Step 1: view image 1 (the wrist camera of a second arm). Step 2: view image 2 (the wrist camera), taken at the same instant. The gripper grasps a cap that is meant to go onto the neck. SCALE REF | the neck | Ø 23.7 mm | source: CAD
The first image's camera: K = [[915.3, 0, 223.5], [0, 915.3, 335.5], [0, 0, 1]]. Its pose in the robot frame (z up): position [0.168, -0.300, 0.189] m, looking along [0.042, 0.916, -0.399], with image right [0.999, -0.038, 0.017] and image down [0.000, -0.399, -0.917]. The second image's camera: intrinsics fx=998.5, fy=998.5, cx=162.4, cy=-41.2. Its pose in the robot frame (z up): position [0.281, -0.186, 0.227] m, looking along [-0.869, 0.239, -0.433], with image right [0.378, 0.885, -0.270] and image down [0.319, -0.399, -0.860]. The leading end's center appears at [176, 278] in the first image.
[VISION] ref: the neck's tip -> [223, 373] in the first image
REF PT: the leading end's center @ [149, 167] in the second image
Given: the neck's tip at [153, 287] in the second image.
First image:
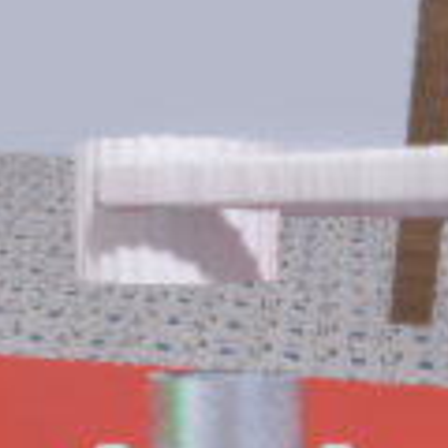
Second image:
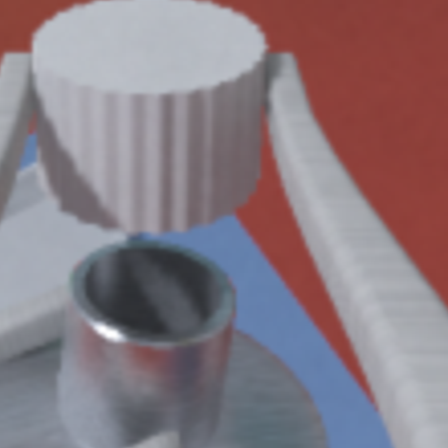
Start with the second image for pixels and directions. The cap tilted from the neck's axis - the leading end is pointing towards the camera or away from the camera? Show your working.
If it were straight, the cap would be seen about 61° from end-on
It's seen about 58° from end-on
Its rear end leans 61 - 58 = 3° towards the camera, so its leading end points away from the camera
So: Away
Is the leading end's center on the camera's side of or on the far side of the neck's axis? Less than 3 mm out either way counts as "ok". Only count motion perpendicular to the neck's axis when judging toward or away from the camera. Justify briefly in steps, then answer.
The second image: leading end at [149, 167], neck at [153, 287]
The first image: leading end at [176, 278], neck at [223, 373]
Let g be the gap along the axis, d the offset away from the second image's camera, and s the offset to the right in the second image
s ≈ -2.5 mm
In the second image it looks 15.9 mm out along the axis: 0.81 g + 0.58 d + 0.01 s = 15.9
In the first image it looks -7.3 mm across the axis (right is positive): -0.92 d + 0.39 s = -7.3
Solving: g = 14.7 mm, d = 6.9 mm
So: Far side
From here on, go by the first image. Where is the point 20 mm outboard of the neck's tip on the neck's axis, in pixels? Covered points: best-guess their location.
[223, 243]
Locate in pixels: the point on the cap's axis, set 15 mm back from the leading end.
[177, 180]
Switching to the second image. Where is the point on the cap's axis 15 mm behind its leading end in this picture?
[149, 72]
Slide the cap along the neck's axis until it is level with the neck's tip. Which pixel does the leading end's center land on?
[139, 256]
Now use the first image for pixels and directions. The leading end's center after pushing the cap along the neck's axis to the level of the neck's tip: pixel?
[176, 373]
